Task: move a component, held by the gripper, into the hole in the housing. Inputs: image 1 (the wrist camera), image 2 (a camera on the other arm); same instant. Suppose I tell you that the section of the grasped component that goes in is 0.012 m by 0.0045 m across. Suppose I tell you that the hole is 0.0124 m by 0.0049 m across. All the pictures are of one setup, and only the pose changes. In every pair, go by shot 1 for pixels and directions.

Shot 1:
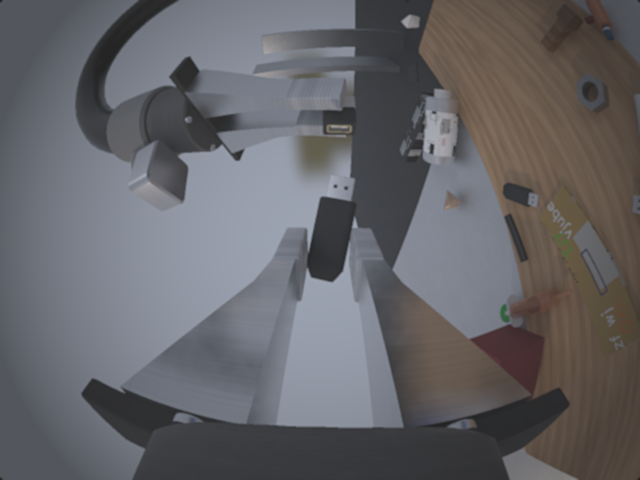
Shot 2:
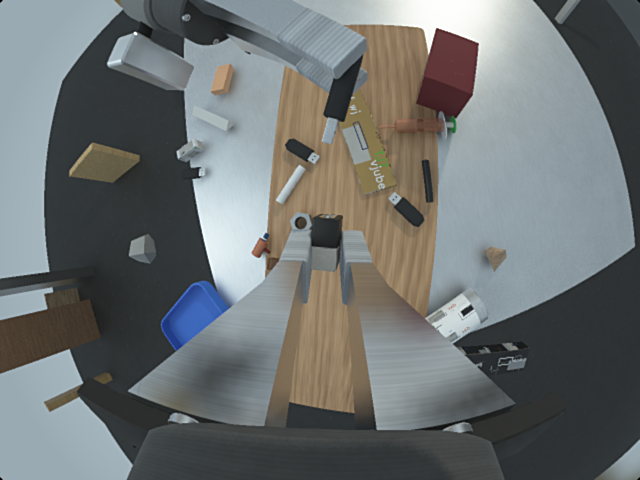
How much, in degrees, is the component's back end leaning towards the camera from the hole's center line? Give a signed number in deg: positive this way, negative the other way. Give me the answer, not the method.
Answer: -14
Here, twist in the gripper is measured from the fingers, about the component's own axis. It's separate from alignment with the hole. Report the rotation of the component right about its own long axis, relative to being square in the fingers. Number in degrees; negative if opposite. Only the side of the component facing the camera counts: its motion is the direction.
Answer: -7
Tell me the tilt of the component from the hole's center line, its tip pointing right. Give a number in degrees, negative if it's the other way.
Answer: +12
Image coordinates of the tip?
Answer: (343, 177)
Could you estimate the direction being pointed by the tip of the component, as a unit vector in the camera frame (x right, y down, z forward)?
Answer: [0.21, -0.98, 0.01]
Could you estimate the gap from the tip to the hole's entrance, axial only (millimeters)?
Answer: 35.0 mm

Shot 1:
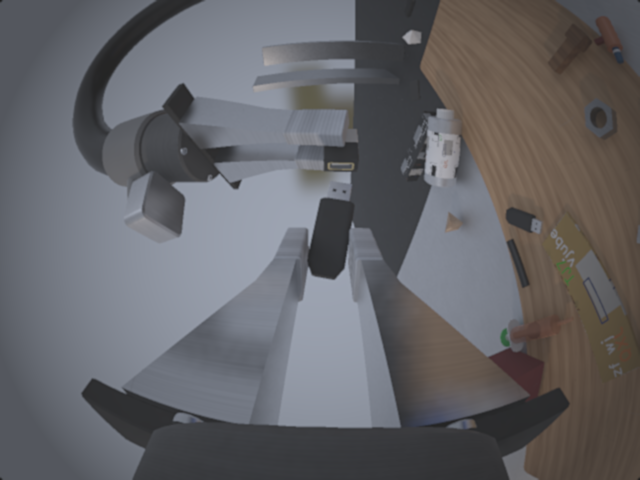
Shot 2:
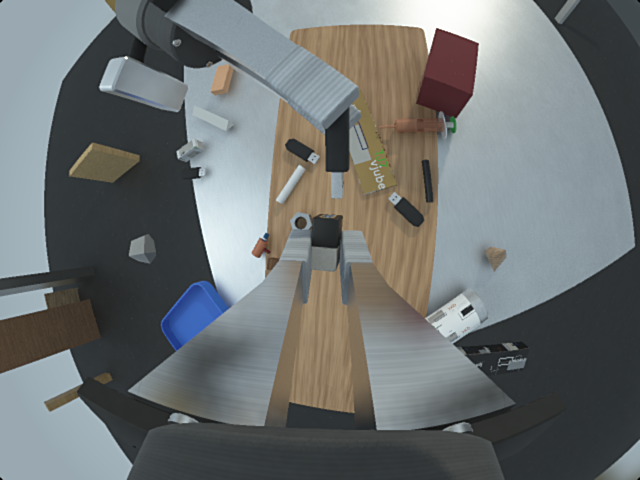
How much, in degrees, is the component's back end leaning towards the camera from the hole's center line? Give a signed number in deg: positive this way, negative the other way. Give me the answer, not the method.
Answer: +2
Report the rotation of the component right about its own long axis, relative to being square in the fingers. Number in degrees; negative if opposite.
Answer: 0
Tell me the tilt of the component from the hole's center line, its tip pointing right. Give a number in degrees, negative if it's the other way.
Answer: +9
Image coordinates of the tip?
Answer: (340, 184)
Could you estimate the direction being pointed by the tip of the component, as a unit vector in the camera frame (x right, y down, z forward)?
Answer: [0.19, -0.92, 0.34]
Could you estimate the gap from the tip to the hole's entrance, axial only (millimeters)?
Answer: 9.5 mm

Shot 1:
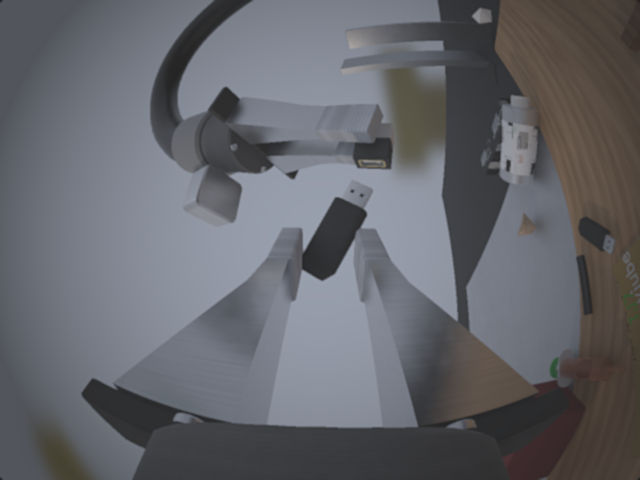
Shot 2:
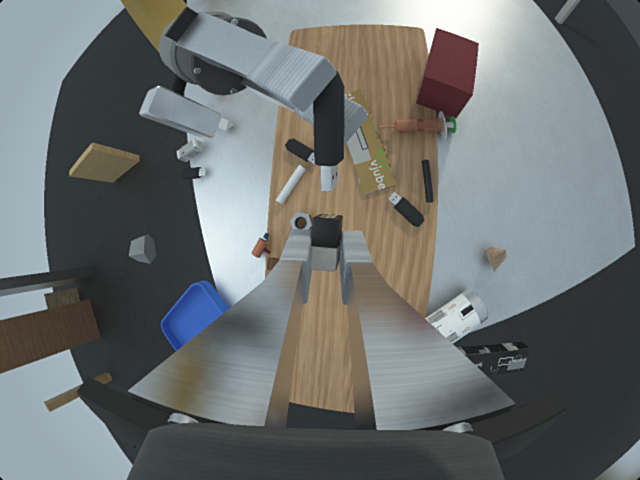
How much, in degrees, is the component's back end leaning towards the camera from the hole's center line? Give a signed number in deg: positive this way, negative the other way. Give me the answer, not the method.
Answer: -5
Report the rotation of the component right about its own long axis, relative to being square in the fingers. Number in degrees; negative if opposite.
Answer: -13
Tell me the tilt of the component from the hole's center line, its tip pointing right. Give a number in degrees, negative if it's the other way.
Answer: +19
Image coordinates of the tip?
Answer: (362, 185)
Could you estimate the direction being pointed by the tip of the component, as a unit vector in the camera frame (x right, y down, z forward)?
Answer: [0.49, -0.87, 0.07]
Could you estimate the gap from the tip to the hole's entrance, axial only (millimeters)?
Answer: 13.4 mm

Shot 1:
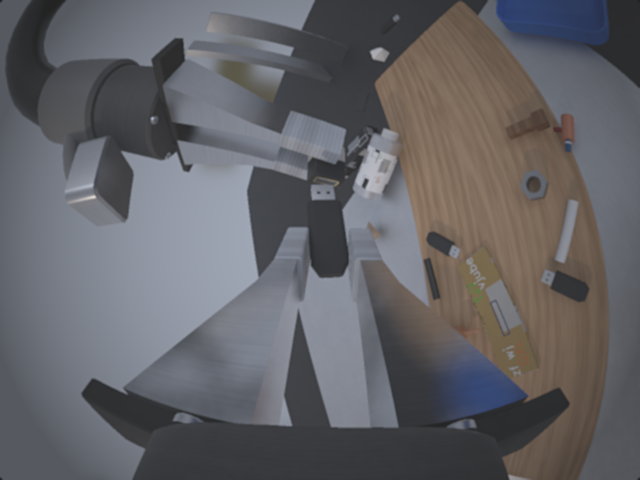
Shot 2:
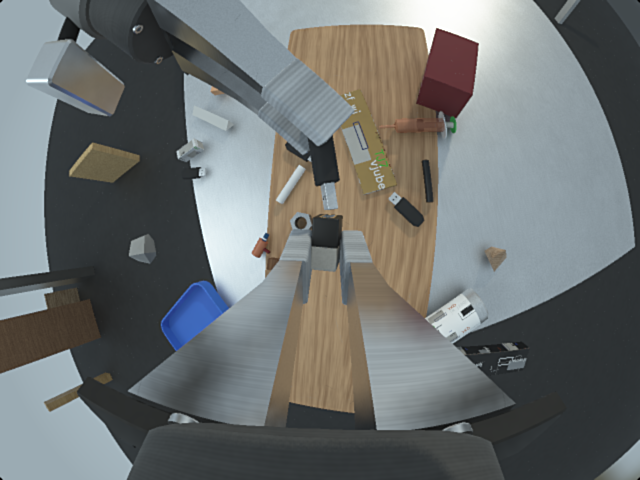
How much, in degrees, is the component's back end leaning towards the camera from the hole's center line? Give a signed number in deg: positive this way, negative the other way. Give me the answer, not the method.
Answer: +10
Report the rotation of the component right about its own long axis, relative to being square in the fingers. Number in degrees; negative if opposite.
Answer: +7
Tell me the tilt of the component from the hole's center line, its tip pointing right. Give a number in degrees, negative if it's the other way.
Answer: -6
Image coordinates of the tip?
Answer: (322, 186)
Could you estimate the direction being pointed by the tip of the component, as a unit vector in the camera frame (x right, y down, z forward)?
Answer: [-0.08, -0.90, 0.44]
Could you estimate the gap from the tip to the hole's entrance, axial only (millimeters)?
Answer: 3.4 mm

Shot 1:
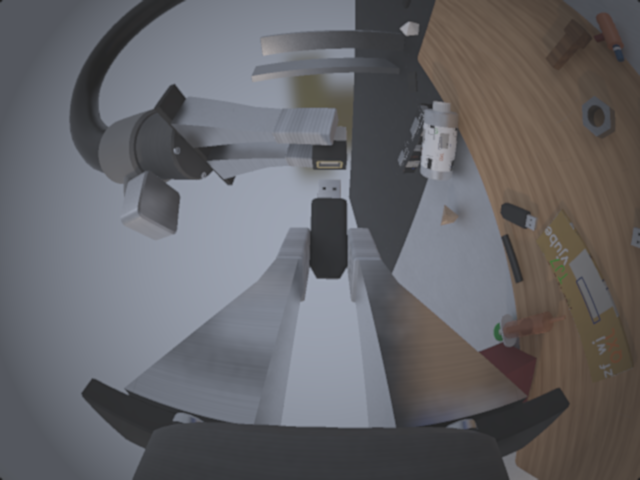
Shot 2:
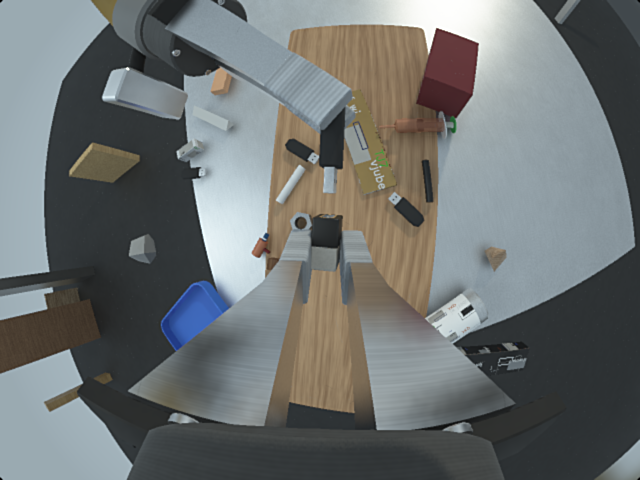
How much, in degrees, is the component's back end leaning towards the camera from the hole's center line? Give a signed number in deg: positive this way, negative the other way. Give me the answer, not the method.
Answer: 0
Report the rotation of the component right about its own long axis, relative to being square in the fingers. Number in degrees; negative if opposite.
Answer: 0
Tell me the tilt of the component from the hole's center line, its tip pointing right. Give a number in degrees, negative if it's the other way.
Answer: 0
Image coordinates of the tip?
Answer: (329, 181)
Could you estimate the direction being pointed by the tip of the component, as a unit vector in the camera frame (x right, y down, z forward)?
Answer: [0.02, -0.96, 0.27]
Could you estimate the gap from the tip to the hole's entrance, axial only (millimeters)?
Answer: 10.8 mm

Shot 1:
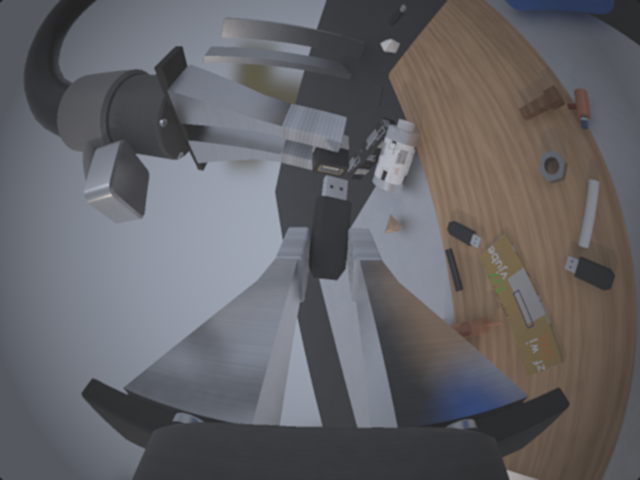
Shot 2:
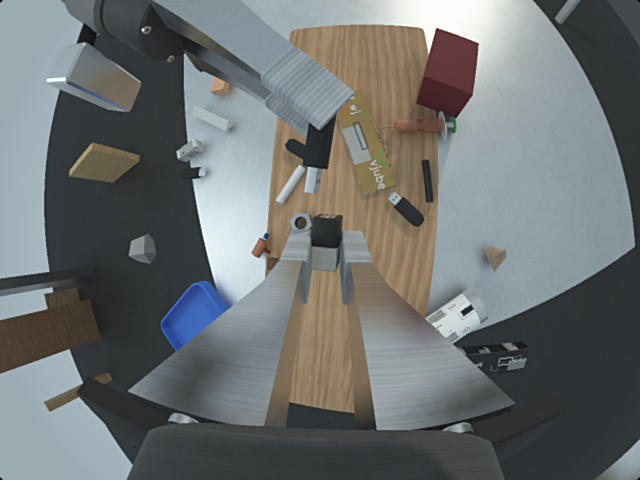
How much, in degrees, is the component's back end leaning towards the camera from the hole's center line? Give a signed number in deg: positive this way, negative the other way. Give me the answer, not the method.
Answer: -5
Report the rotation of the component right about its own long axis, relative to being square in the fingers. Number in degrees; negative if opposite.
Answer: +20
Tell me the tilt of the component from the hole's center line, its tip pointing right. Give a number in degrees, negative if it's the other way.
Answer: +5
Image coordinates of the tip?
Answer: (335, 179)
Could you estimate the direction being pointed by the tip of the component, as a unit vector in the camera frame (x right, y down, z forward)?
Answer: [0.11, -0.98, 0.17]
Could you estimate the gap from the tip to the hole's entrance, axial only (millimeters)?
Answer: 10.7 mm
